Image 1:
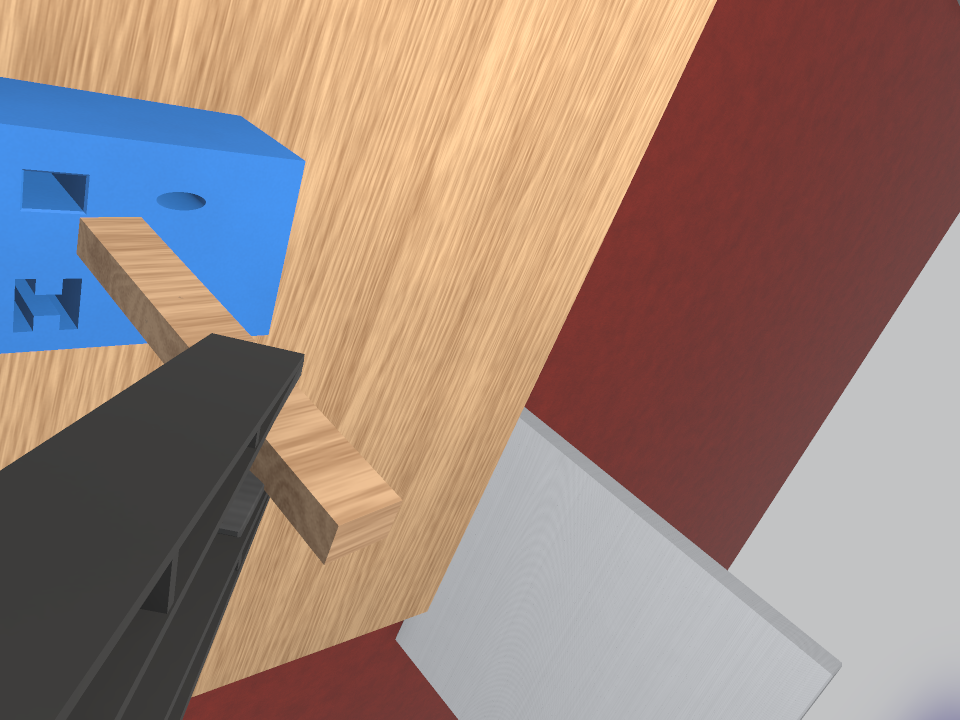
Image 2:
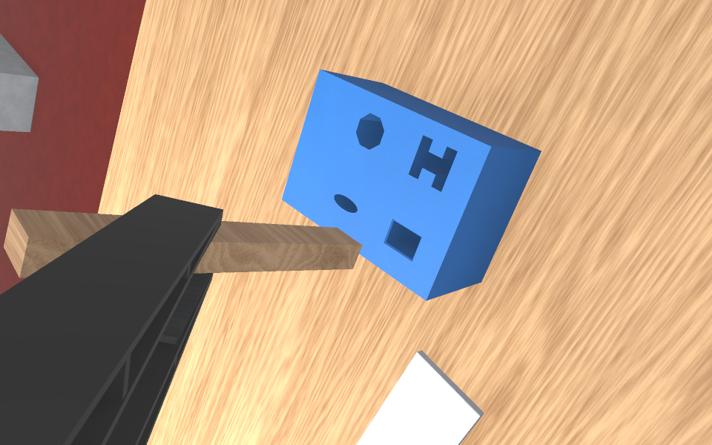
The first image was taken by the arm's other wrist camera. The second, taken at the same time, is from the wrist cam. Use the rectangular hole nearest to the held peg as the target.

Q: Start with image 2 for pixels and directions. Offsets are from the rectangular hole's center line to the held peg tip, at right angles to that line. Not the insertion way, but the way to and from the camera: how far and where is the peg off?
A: 3.0 mm too far from the camera
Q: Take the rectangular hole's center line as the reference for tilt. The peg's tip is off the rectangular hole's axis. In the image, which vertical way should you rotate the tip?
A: Up
